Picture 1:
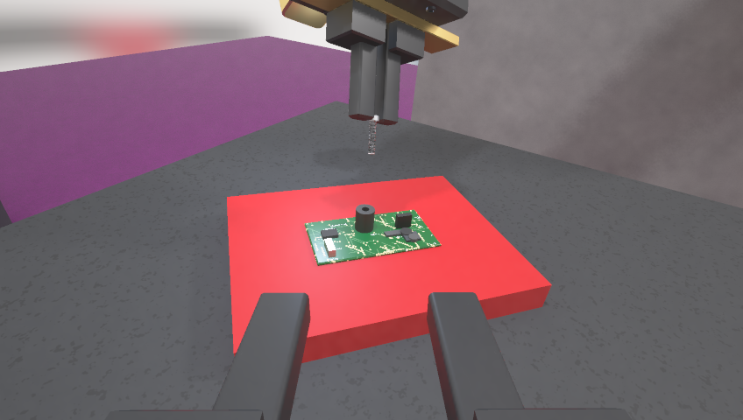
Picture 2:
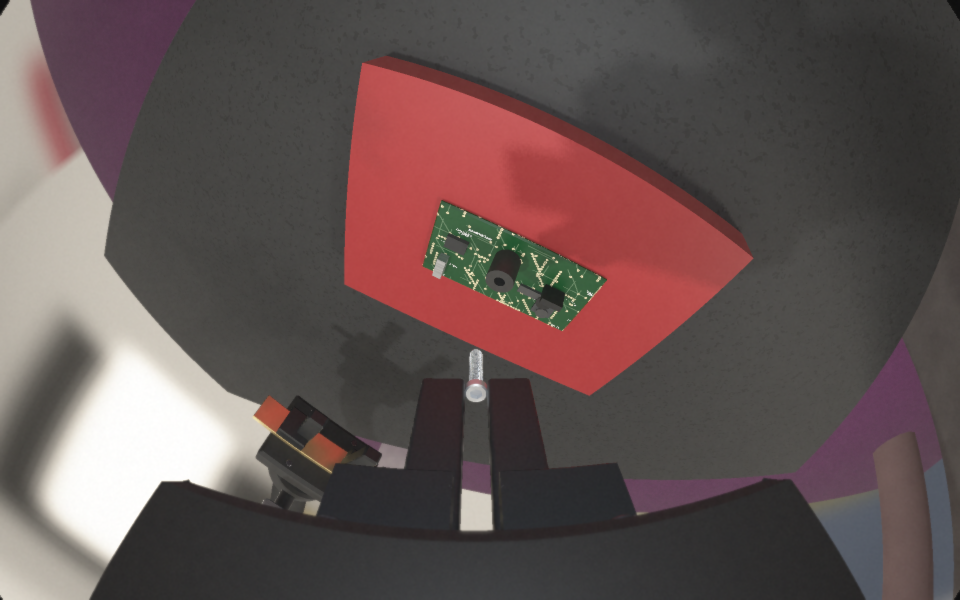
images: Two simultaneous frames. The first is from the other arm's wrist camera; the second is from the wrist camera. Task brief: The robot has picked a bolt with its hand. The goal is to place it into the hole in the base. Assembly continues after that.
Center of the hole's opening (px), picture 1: (365, 209)
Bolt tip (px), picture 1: (371, 154)
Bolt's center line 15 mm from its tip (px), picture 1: (372, 125)
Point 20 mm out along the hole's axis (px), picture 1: (367, 178)
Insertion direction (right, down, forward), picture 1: [-0.07, 0.84, 0.54]
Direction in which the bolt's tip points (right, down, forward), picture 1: [-0.04, 1.00, 0.06]
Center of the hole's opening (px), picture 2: (499, 281)
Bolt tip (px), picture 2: (476, 354)
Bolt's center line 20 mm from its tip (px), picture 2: (476, 393)
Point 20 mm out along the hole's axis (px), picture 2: (484, 320)
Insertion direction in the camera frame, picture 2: [0.30, -0.70, 0.65]
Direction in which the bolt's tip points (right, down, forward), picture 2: [-0.01, -0.40, 0.92]
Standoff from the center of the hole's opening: 34.6 mm
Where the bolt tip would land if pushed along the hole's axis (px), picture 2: (503, 282)
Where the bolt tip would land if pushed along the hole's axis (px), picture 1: (367, 208)

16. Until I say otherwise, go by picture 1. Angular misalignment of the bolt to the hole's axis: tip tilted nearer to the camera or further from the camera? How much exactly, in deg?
Nearer, 29 deg

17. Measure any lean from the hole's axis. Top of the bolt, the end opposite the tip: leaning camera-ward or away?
Away

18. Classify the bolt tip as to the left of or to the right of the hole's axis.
Right

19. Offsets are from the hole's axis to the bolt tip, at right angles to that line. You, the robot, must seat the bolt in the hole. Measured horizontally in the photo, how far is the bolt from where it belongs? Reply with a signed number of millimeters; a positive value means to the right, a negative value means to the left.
+1.1 mm

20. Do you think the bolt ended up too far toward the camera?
No

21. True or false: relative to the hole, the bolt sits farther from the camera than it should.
True

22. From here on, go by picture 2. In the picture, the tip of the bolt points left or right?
left

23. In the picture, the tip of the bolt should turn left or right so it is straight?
right

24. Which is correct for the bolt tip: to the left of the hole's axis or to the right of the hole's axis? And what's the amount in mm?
Right, 1.5 mm
